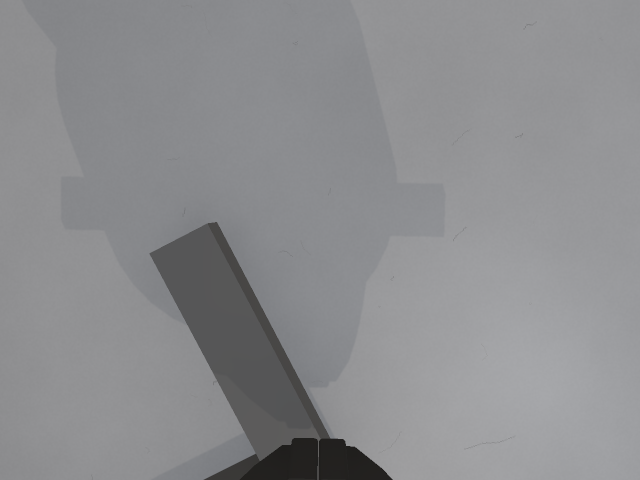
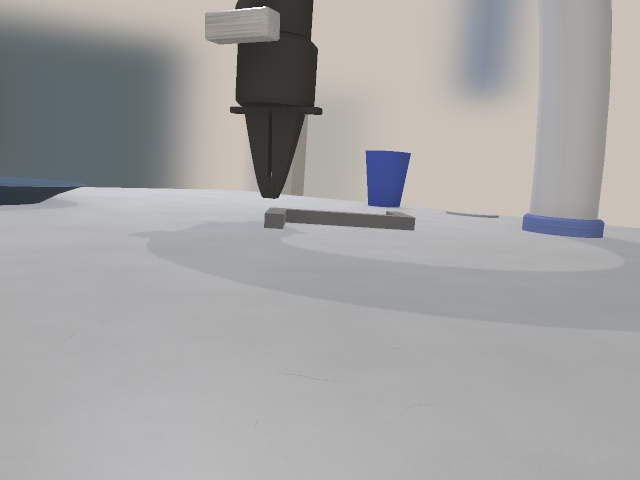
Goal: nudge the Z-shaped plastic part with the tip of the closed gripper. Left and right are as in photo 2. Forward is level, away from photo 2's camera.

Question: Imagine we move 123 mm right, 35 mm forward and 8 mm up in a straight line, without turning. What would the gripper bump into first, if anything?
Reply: Nothing
